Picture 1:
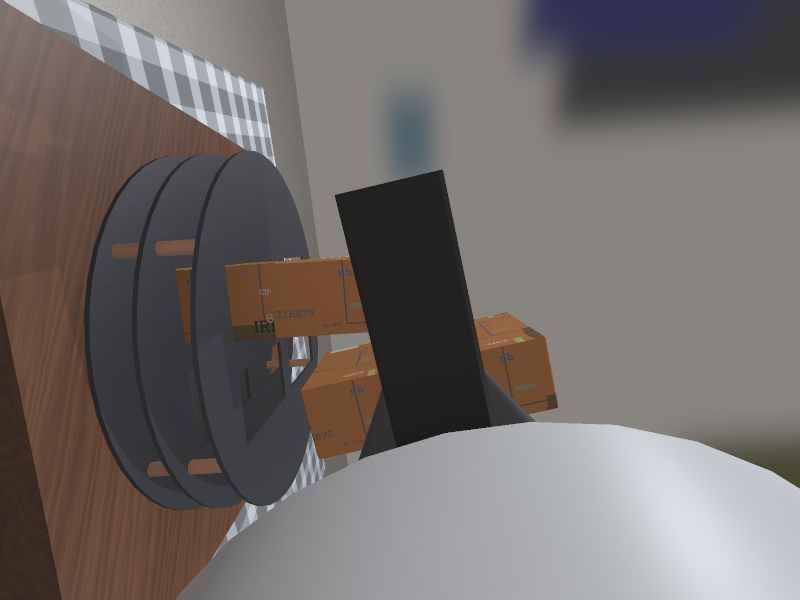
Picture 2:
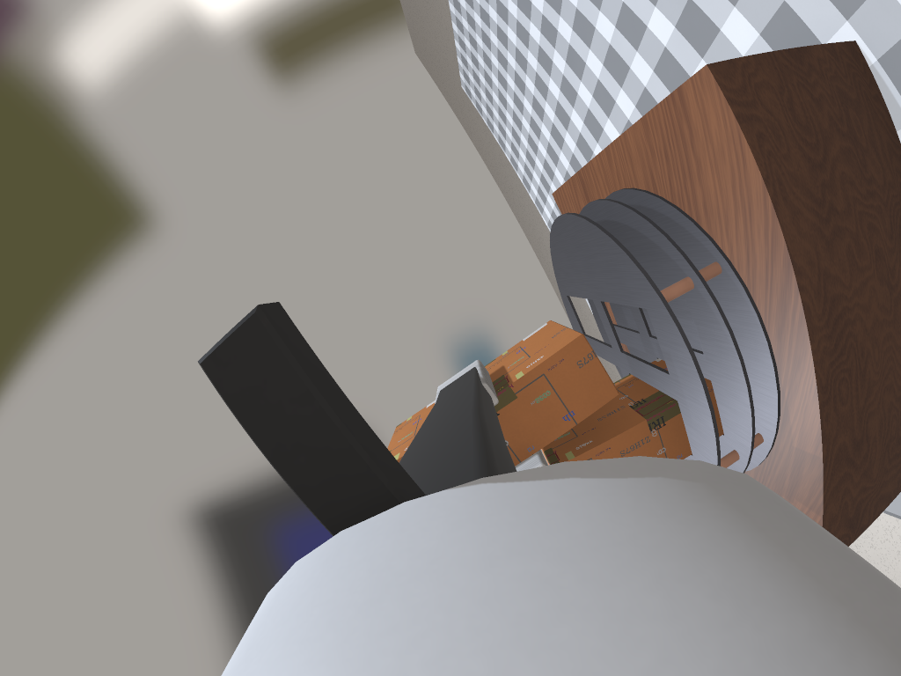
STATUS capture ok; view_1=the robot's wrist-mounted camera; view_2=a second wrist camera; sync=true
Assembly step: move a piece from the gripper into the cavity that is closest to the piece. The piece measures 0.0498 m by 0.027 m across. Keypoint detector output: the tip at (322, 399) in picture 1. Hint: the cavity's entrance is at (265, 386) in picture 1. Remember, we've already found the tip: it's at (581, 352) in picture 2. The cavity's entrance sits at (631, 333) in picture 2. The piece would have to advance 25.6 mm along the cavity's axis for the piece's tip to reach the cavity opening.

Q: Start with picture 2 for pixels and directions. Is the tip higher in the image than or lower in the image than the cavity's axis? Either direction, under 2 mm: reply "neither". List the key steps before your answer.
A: Tip at (581, 352), cavity at (631, 333)
Gap along the axis ≈ 25.6 mm
Pushed straight in, it lands at (633, 325)
Its miss has a component of 6.6 px toward the top of the picture
Scale that way ≈ 2.32 px/mm
Offset = 6.6 / 2.32 = 2.8 mm
So: Higher
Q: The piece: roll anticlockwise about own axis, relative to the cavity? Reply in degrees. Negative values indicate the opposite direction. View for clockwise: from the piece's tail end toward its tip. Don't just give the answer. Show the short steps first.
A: Across its tip, its midline runs from (565, 326) to (597, 376)
Matched to the cavity, that would run from (565, 326) to (597, 376)
So it's rolled about 0°
So: 0
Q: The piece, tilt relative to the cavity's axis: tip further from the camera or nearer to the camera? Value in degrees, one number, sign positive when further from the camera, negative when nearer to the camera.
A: -3
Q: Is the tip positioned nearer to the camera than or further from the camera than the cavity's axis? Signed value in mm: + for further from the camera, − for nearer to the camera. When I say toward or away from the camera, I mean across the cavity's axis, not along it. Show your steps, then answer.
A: Picture 2: tip at (581, 352), cavity at (631, 333)
Picture 1: tip at (322, 399), cavity at (265, 386)
Let g be the gap along the axis, d the offset away from picture 2's camera, and s the offset downward in picture 2
s ≈ -2.8 mm
In picture 2 it looks 21.9 mm out along the axis: 0.95 g + 0.32 d = 21.9
In picture 1 it looks 6.6 mm across the axis (down is positive): -0.59 d - 0.81 s = 6.6
Solving: g = 25.5 mm, d = -7.3 mm
So: -7.3
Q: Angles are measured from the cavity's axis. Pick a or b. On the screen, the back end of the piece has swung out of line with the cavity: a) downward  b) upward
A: a
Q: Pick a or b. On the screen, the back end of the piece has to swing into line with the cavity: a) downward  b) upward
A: b
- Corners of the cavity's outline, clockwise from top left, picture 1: (238, 374), (279, 341), (285, 395), (247, 446)
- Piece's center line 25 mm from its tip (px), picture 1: (379, 386)
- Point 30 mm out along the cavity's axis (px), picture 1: (333, 382)
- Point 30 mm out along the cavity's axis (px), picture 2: (572, 364)
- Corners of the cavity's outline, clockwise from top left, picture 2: (600, 301), (646, 308), (669, 374), (620, 352)
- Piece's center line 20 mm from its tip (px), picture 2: (542, 380)
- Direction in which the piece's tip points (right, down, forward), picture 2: [0.82, -0.57, -0.08]
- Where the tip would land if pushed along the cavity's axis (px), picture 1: (262, 402)
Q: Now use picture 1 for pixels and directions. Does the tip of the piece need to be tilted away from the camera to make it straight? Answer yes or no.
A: no
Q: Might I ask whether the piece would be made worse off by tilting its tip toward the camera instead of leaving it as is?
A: No
